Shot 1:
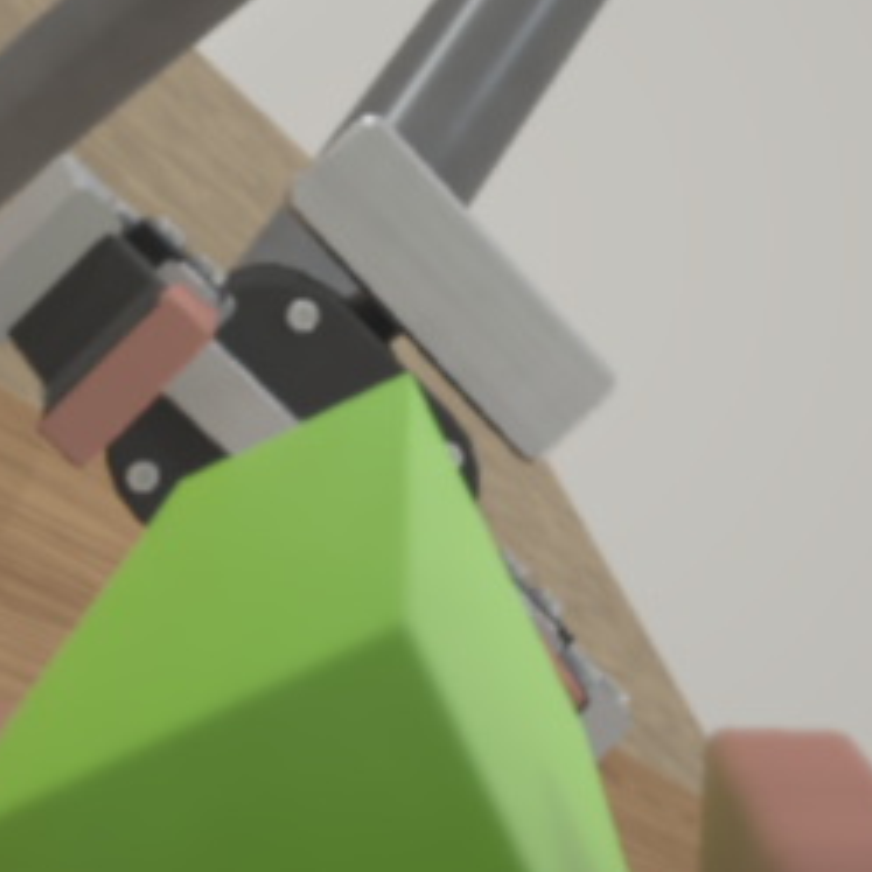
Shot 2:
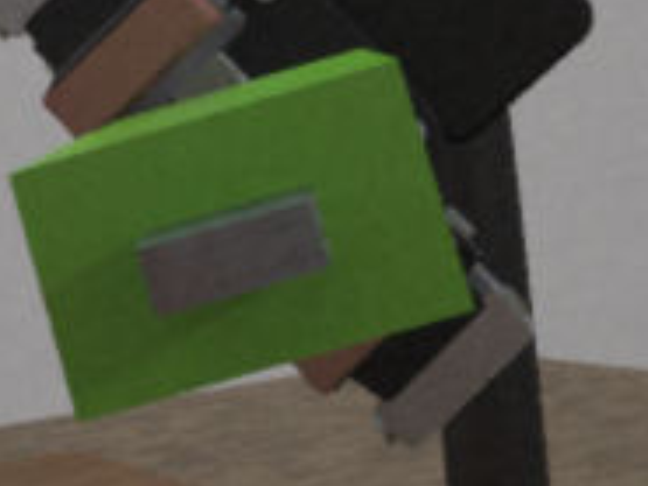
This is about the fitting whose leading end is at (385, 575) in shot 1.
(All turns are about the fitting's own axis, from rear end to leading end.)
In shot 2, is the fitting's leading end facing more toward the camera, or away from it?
Toward

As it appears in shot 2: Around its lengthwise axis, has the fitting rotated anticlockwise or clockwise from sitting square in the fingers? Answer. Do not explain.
Clockwise

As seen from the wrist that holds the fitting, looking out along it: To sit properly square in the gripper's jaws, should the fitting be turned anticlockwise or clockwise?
Clockwise
